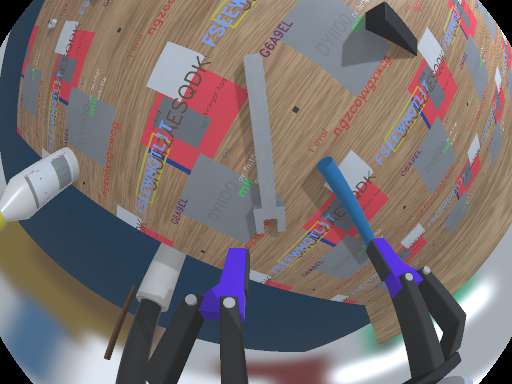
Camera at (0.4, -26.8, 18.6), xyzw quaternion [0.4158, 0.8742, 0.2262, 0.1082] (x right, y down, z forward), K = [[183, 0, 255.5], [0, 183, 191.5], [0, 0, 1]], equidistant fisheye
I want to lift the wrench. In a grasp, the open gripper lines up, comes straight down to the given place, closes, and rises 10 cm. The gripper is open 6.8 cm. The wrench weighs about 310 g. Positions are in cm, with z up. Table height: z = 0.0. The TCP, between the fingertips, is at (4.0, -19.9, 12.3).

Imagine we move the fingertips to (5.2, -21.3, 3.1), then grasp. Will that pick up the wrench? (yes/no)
no

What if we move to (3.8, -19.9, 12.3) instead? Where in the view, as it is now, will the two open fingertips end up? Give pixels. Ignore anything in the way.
(252, 251) and (371, 242)

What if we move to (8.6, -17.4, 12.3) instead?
(238, 299) and (330, 293)
